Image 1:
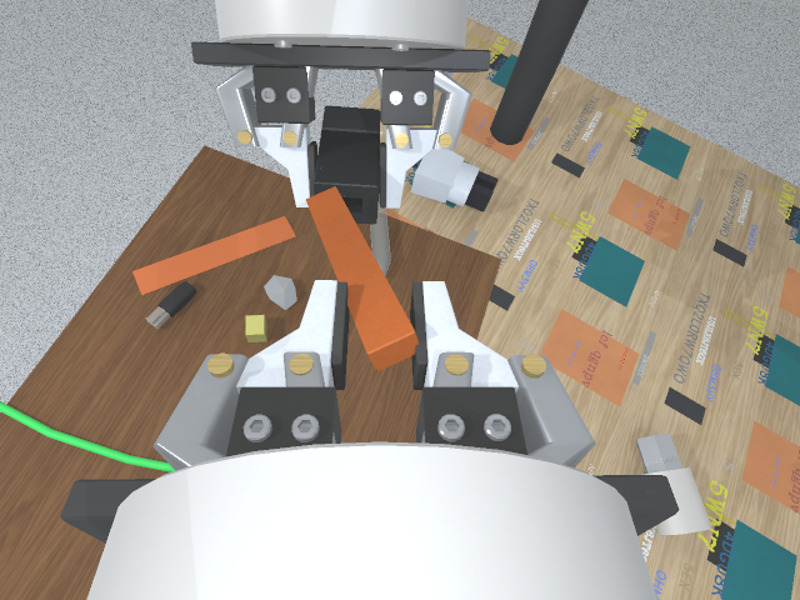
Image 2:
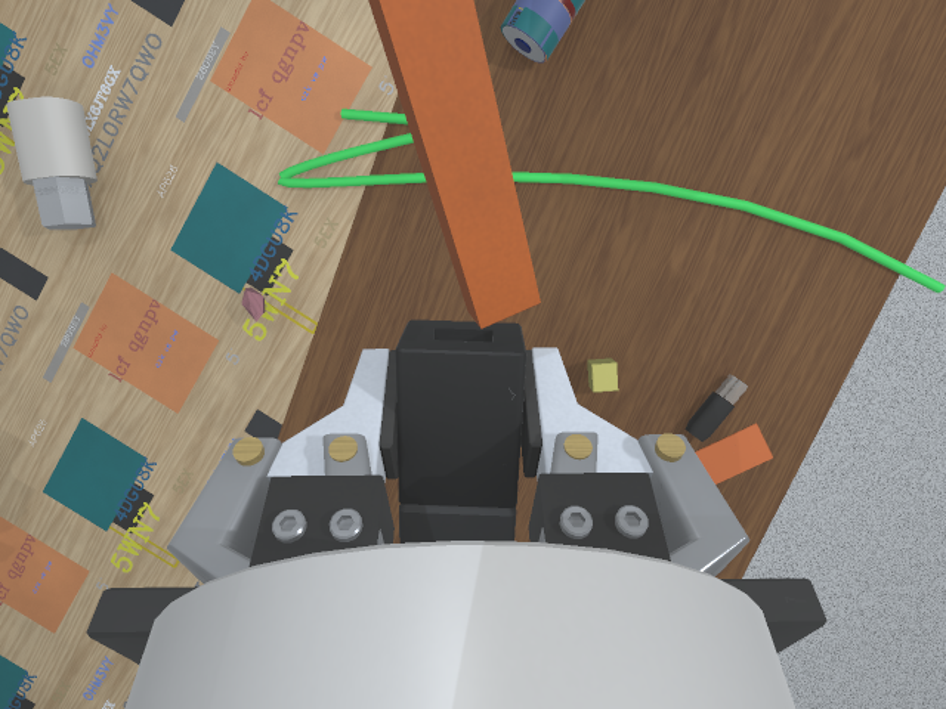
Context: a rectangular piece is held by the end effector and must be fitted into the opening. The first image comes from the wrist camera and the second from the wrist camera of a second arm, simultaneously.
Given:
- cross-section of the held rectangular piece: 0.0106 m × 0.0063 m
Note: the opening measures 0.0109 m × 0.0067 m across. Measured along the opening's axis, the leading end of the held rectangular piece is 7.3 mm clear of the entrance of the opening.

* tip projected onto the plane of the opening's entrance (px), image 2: x=501, y=350
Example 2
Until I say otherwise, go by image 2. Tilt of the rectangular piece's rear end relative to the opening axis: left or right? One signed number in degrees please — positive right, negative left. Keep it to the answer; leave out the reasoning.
-16
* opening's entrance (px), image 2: x=462, y=334
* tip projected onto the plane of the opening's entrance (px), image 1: x=325, y=186
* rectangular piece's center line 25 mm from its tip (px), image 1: x=340, y=236
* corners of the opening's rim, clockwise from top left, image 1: x=330, y=196, x=362, y=198, x=361, y=213, x=331, y=211
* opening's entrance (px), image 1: x=346, y=204
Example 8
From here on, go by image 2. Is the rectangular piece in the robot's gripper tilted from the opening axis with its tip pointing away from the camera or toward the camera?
away
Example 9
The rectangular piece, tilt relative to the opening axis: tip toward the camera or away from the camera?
away
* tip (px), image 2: x=504, y=308
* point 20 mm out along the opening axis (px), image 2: x=465, y=222
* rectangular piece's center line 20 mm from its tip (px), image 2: x=472, y=193
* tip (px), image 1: x=324, y=200
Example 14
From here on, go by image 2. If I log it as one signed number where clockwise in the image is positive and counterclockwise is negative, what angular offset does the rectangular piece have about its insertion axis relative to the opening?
-20°
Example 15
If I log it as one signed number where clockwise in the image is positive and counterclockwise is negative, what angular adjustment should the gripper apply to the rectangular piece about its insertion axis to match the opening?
20°
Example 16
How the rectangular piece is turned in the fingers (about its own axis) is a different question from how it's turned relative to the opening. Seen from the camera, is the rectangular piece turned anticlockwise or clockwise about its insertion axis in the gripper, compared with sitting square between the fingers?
Anticlockwise
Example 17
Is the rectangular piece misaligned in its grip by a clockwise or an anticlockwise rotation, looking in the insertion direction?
Anticlockwise
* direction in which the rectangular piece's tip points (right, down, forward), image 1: [-0.31, -0.57, 0.76]
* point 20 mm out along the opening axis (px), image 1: x=343, y=246
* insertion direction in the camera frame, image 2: [-0.03, 0.94, 0.34]
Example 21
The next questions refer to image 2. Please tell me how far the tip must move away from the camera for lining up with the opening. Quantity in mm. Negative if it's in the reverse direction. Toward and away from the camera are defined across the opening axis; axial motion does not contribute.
7.8
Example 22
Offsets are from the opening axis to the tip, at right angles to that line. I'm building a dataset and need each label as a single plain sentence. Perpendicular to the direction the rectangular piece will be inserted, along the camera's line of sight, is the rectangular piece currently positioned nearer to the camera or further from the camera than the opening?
It is positioned nearer to the camera.
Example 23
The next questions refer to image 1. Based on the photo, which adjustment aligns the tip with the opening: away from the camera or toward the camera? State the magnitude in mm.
away, 7.1 mm
